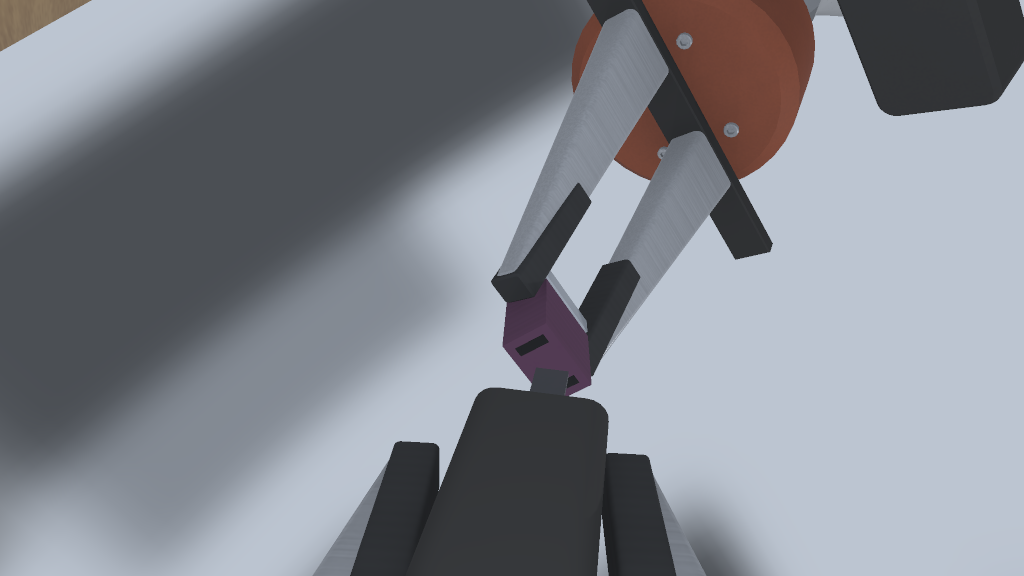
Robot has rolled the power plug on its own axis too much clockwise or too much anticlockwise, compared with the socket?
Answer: clockwise
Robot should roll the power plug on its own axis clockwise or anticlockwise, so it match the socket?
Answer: anticlockwise
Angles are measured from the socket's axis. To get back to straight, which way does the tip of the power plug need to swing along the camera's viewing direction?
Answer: Toward the camera
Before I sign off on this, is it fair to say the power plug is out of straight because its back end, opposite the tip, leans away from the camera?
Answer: No
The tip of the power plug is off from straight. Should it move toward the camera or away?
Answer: toward
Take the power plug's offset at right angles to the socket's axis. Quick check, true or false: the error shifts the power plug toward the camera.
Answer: True
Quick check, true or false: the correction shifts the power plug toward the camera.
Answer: False
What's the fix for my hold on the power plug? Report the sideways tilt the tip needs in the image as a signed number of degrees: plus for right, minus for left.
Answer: -7°
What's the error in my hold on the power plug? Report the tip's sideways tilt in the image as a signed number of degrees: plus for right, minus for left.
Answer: 7°
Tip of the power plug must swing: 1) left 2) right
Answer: 1
